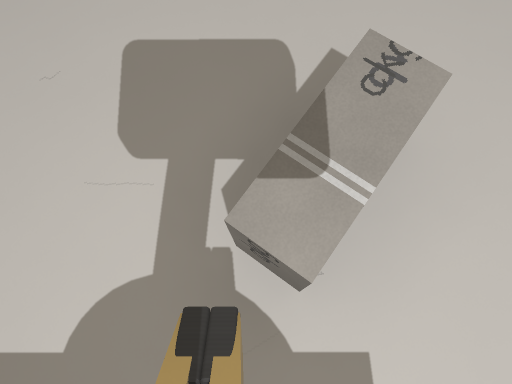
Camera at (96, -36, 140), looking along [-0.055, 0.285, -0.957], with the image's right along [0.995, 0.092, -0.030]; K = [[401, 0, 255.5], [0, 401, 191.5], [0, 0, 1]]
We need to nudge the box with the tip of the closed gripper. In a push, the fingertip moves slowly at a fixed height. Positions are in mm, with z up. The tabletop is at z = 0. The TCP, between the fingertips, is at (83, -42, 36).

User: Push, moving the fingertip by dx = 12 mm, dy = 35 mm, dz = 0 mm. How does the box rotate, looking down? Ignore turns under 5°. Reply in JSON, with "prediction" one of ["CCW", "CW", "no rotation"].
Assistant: {"prediction": "CW"}
